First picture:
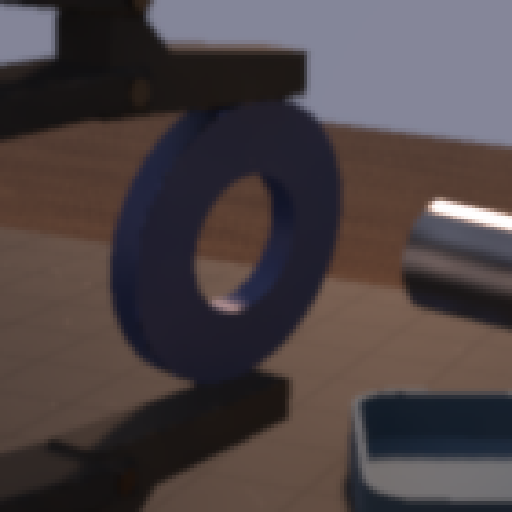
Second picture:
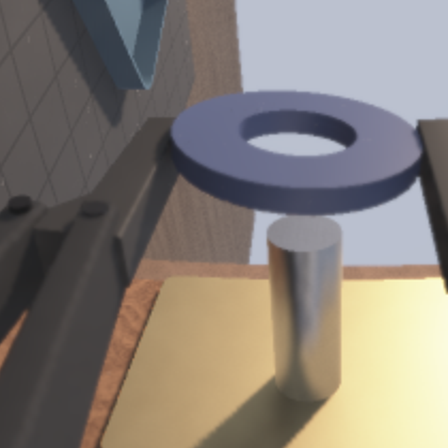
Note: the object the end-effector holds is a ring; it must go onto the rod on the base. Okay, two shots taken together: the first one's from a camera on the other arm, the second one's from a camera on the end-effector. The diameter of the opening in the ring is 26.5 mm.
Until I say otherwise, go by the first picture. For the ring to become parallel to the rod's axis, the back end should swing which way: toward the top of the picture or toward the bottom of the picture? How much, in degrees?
4 degrees down
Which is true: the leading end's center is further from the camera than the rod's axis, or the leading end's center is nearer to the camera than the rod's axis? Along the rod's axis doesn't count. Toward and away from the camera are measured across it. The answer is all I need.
Nearer
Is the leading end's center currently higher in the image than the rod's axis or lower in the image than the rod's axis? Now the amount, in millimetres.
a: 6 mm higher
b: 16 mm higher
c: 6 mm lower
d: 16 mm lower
c
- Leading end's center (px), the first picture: [247, 242]
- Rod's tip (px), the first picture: [434, 256]
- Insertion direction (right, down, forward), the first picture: [0.87, 0.18, -0.46]
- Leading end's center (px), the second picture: [296, 156]
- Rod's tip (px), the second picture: [304, 231]
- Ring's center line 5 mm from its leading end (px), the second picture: [297, 135]
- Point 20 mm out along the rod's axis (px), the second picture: [302, 164]
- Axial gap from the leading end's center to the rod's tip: 30 mm
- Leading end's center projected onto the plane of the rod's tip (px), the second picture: [299, 267]
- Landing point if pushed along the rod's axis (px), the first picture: [377, 274]
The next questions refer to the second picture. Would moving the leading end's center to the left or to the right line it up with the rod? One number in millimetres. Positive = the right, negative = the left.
+2
